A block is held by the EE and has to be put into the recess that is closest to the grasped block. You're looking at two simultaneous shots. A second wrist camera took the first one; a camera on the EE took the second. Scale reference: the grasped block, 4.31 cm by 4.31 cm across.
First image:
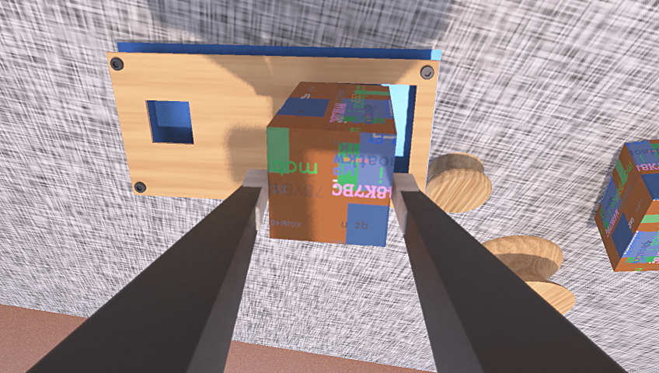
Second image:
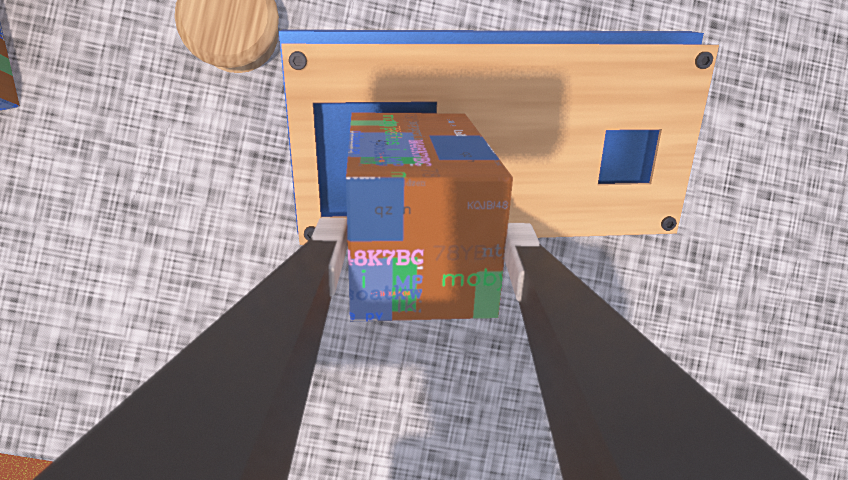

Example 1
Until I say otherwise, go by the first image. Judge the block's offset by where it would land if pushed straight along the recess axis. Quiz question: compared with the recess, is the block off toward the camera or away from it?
Toward it

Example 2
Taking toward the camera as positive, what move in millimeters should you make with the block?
-1 mm

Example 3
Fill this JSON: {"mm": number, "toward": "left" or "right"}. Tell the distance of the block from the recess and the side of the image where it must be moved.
{"mm": 12, "toward": "right"}
